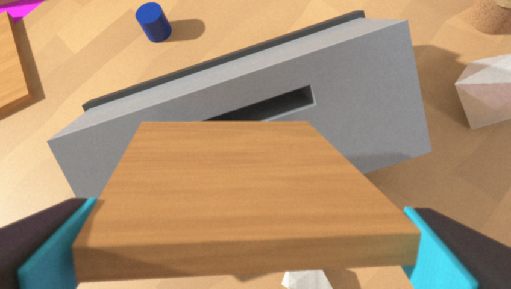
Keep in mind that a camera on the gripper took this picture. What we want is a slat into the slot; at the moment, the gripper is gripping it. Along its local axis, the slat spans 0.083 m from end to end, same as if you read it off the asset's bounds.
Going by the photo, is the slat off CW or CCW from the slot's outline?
It's off 19.6° CW.
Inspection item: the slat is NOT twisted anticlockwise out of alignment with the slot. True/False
True
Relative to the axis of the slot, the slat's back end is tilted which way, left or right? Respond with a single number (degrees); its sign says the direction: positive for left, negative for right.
-2.5
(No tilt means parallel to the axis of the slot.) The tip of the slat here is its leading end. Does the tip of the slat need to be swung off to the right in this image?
Yes.
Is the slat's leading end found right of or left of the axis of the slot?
left
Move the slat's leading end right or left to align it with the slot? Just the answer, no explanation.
right
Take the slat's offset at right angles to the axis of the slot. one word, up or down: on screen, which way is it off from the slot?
down
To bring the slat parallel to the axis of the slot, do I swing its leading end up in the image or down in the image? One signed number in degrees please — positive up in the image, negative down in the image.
+0.9
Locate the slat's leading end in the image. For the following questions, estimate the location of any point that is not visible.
x=226, y=130
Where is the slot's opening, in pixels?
x=238, y=119
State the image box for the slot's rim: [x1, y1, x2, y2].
[161, 84, 315, 153]
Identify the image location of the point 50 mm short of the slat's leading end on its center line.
x=239, y=182
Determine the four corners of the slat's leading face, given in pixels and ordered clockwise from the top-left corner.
x=141, y=121, x=306, y=121, x=305, y=138, x=142, y=140
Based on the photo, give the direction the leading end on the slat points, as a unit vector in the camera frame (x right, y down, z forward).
[-0.13, -0.30, 0.95]
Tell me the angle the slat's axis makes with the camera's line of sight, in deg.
15.6°
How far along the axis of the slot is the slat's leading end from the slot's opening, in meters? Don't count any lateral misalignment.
Unclear when looking along the axis: roughly 0.0000 to 0.0150 m. A look from the side would help.
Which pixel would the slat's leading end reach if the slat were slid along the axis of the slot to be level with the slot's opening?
x=225, y=122
